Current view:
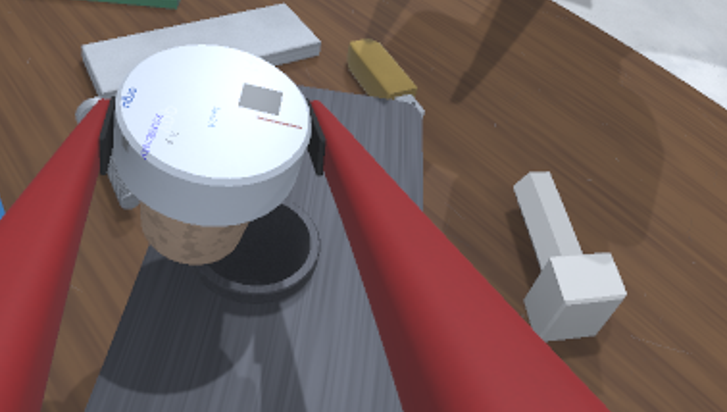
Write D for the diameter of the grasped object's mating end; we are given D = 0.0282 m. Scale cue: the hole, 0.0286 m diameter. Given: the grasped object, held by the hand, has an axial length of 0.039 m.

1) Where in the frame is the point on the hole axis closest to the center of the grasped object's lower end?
(256, 217)
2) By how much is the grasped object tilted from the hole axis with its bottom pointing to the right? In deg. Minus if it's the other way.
-6
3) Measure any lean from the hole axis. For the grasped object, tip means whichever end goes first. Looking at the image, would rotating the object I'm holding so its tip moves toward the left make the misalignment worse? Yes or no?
Yes
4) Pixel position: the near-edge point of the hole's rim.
(252, 285)
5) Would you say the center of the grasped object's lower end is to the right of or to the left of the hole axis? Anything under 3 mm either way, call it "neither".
Left
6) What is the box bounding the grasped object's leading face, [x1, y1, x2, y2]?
[141, 182, 242, 264]
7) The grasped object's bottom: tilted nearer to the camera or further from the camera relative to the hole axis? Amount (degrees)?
3° further
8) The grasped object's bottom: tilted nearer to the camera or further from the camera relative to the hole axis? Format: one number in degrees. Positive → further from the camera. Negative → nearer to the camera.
3
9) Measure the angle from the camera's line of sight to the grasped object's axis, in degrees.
36
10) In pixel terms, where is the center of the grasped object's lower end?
(192, 221)
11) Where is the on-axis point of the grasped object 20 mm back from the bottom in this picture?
(203, 168)
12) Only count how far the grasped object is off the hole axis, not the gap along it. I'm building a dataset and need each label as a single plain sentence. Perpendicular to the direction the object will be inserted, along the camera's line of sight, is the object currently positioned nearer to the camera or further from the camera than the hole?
It is positioned nearer to the camera.
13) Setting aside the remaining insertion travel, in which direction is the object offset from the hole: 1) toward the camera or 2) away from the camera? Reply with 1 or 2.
1
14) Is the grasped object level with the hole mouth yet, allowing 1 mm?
No
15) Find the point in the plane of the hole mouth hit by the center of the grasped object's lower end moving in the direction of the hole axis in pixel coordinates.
(191, 243)
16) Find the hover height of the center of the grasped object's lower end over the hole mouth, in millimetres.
8.6
